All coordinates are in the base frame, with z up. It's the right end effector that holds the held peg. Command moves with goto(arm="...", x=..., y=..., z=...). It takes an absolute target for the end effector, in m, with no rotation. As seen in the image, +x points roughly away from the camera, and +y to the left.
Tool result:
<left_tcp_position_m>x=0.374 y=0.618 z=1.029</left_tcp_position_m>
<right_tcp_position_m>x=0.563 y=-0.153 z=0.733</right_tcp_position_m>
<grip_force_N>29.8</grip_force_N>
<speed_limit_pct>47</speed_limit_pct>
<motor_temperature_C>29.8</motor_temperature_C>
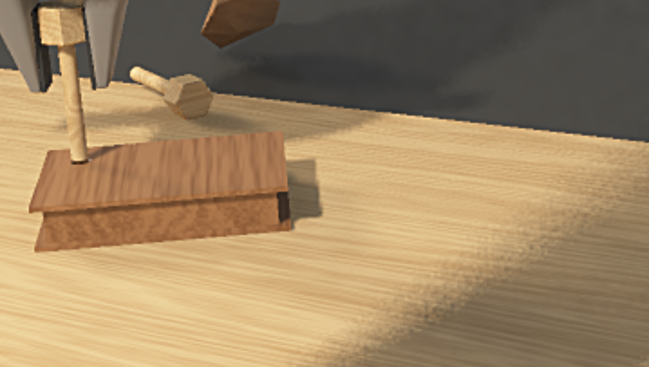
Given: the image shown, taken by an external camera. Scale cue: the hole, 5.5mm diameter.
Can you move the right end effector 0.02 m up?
goto(arm="right", x=0.563, y=-0.153, z=0.753)
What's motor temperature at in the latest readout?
29.8 C
